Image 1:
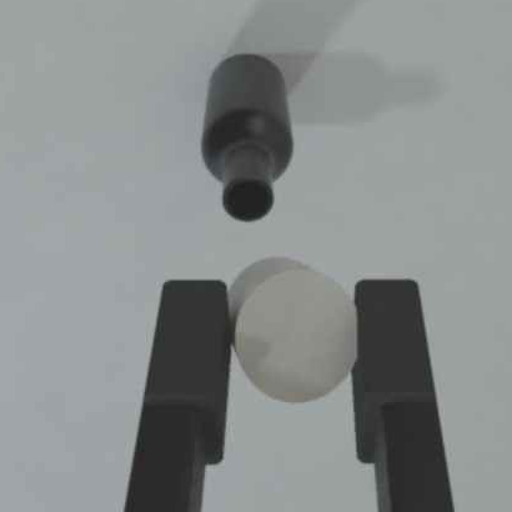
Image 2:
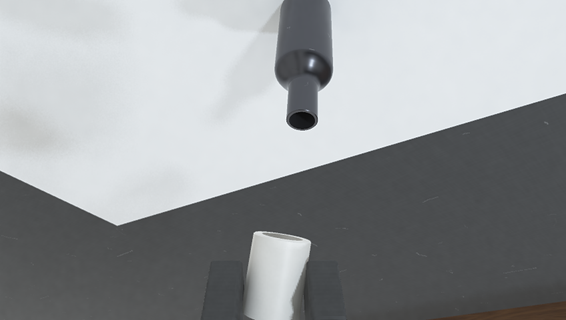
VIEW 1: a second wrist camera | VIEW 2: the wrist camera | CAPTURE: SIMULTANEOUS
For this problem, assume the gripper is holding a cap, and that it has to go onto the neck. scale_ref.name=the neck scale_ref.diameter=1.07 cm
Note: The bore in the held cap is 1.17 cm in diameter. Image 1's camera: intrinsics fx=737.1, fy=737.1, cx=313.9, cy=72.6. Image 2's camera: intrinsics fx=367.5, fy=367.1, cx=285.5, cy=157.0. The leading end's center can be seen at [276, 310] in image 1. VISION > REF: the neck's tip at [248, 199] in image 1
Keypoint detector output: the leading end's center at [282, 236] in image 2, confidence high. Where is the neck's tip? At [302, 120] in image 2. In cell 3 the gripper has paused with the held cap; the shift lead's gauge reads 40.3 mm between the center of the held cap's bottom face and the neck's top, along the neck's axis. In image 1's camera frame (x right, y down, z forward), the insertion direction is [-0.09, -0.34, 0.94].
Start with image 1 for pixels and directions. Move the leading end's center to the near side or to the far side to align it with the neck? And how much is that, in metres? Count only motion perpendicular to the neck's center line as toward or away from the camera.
far side, 0.003 m
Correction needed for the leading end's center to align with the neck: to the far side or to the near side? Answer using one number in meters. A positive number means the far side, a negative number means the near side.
0.003
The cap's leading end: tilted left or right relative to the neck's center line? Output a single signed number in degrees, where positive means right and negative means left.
-6
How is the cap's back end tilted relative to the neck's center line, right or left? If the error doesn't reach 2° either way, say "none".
right
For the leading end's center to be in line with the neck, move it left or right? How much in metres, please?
left, 0.004 m
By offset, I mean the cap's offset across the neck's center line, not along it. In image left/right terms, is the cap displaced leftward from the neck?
No
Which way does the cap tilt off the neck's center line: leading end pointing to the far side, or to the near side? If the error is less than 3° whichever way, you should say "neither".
far side
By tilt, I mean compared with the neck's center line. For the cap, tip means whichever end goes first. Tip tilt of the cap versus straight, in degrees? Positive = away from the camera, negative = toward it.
+29°
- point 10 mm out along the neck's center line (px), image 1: [248, 225]
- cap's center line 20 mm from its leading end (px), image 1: [297, 333]
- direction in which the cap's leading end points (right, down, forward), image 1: [-0.19, 0.16, 0.97]
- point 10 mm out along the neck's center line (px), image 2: [301, 144]
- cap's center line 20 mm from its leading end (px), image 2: [270, 309]
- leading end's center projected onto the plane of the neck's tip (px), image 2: [289, 126]
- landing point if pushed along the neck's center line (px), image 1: [268, 184]
